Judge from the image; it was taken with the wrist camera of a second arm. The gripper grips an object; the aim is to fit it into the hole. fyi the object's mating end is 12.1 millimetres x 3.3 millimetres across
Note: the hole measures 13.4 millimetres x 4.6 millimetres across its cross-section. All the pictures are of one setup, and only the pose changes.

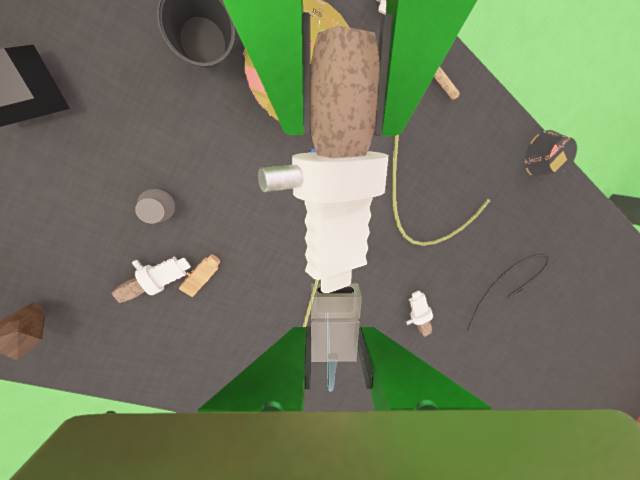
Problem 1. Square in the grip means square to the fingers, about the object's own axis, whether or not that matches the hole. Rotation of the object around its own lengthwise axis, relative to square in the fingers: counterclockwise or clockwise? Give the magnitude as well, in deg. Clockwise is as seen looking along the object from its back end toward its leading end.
31.4 degrees counterclockwise

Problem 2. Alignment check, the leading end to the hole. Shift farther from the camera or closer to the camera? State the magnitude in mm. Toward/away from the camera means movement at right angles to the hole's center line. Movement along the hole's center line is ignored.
2.3 mm farther

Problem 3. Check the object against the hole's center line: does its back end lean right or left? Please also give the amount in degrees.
0.0 degrees

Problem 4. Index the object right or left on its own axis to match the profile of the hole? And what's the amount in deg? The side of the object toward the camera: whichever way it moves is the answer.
31.4 degrees left

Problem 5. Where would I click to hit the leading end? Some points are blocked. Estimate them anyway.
(336, 286)

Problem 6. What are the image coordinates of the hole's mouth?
(335, 289)

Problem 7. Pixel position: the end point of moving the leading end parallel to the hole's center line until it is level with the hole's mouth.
(335, 293)

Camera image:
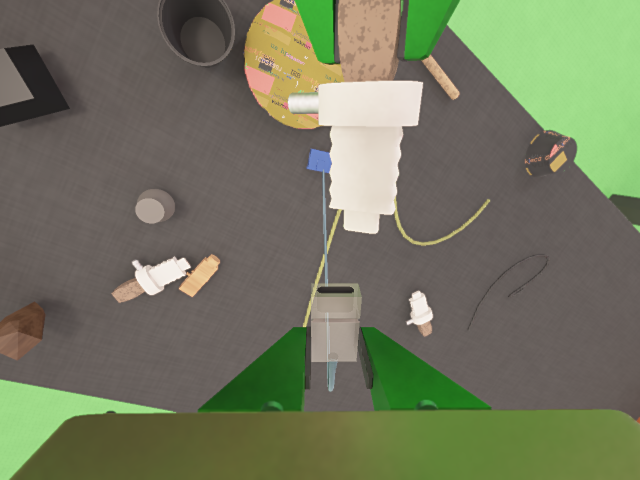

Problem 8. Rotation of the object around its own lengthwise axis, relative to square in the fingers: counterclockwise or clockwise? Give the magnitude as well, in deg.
4.9 degrees counterclockwise

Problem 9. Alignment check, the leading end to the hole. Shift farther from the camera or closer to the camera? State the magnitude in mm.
5.7 mm closer

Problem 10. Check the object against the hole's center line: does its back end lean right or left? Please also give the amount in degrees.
0.9 degrees left

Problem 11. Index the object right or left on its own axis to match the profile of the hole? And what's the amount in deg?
23.0 degrees right

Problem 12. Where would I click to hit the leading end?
(360, 230)

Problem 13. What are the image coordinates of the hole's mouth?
(335, 289)

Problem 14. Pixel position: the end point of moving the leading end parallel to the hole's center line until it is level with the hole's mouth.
(356, 282)

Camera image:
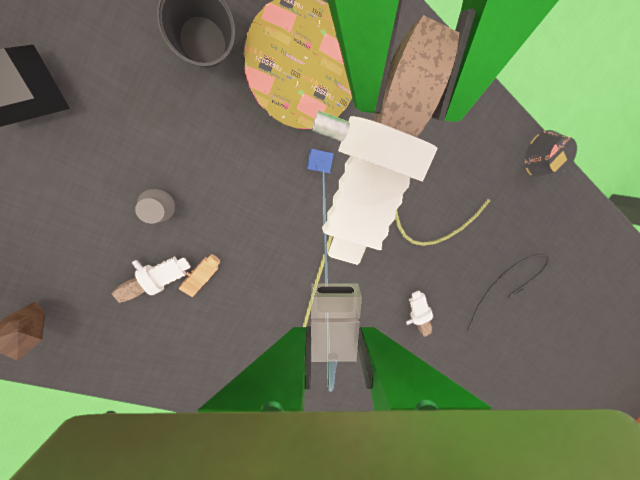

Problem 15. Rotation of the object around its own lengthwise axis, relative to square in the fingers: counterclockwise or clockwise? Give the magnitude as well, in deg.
0.1 degrees counterclockwise

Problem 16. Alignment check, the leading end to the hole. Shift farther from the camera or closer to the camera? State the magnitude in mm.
3.6 mm closer

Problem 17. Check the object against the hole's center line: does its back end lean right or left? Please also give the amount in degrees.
17.8 degrees right

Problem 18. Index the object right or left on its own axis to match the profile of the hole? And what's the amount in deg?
3.6 degrees left

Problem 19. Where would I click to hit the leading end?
(343, 259)

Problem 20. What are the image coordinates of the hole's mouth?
(335, 289)

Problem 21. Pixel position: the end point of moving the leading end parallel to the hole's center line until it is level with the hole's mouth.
(342, 284)

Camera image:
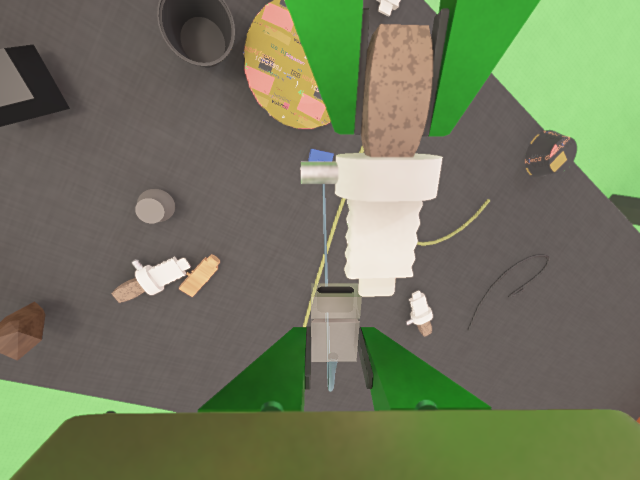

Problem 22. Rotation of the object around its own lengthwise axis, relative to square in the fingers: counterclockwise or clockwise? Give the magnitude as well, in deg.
7.1 degrees counterclockwise

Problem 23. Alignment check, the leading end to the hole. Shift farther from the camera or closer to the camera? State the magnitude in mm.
4.6 mm farther

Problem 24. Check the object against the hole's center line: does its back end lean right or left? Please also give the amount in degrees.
0.7 degrees left

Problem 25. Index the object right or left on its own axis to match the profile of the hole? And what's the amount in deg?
2.8 degrees left

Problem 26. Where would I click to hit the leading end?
(376, 293)

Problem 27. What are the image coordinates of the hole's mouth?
(335, 289)

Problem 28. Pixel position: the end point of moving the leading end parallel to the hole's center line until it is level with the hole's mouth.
(375, 301)
